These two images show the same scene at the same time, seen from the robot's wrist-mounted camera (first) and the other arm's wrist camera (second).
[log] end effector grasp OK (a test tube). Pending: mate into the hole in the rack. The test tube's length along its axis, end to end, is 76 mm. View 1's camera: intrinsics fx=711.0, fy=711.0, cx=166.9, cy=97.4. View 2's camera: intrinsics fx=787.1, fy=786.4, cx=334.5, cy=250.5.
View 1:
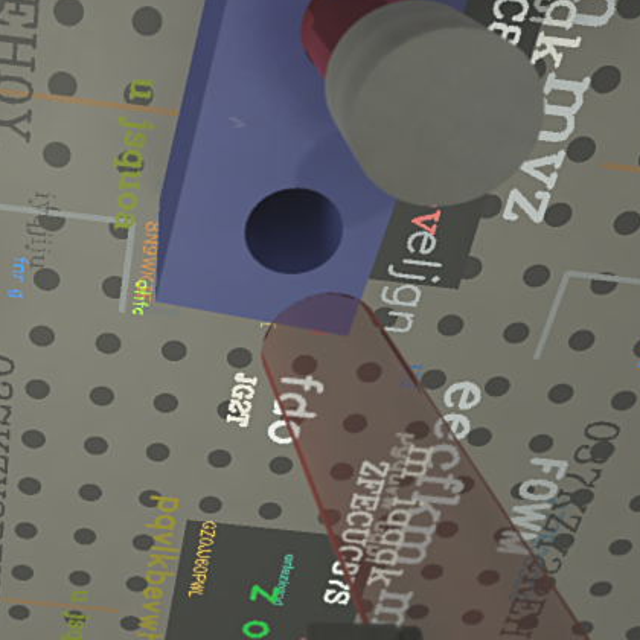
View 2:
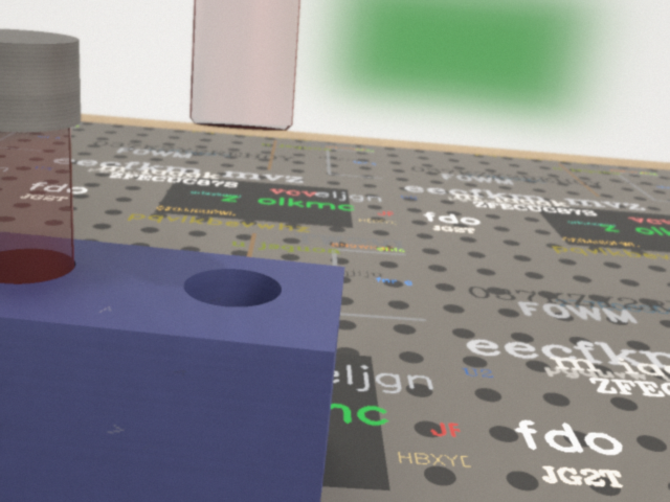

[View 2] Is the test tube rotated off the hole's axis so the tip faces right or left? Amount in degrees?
0.1 deg left
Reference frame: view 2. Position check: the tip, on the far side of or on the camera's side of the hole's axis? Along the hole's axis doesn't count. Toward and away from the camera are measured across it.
camera's side
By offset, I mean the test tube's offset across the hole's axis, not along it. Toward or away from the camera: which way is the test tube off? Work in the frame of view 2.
Toward the camera
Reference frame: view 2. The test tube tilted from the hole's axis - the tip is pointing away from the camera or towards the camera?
towards
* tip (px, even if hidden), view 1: [319, 340]
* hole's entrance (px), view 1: [293, 232]
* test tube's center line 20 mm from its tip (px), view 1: [376, 451]
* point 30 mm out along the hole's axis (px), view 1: [326, 337]
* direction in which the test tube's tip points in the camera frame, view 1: [-0.14, -0.34, 0.93]
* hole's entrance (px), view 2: [233, 286]
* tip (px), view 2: [241, 126]
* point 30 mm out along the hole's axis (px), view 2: [240, 129]
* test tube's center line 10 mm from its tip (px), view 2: [244, 67]
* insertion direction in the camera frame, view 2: [-0.09, 0.94, 0.34]
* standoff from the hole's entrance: 0.0307 m
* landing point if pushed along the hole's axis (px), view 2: [233, 289]
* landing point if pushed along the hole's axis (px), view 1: [287, 232]
